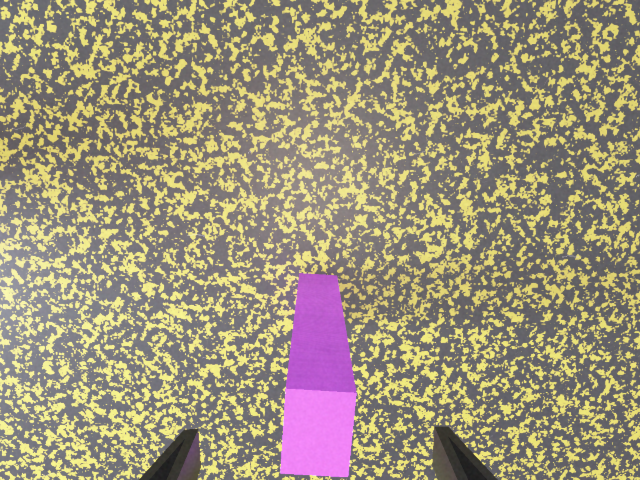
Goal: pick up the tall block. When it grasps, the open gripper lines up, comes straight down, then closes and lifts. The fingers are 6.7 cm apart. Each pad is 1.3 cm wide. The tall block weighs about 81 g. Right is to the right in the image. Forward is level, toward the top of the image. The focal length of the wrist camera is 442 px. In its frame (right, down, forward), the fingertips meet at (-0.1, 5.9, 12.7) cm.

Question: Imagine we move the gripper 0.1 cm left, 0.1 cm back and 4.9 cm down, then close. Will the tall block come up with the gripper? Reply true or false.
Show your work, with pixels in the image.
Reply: Open fingertips: (229, 365) and (398, 364)
Their height above the table: 9.4 cm
Way in: clear.
The fingers overlap it by 3.3 cm from their tips.
Width at the pads: 2.3 cm
Once gripped, the pads press on it head-on.
Weight: about 81 g
Center of mass: (316, 346), 0.7 cm horizontally from the middle of where it's gripped
The pads can hold that.
Answer: true
